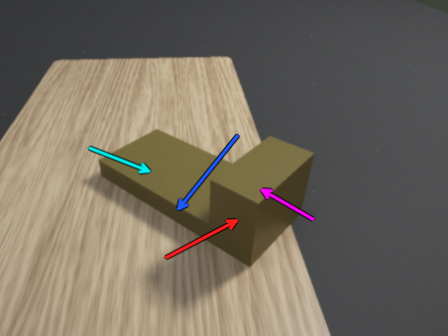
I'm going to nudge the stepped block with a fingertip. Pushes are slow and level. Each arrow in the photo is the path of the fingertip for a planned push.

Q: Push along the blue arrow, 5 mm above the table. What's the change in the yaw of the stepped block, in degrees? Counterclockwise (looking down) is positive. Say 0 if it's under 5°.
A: 39
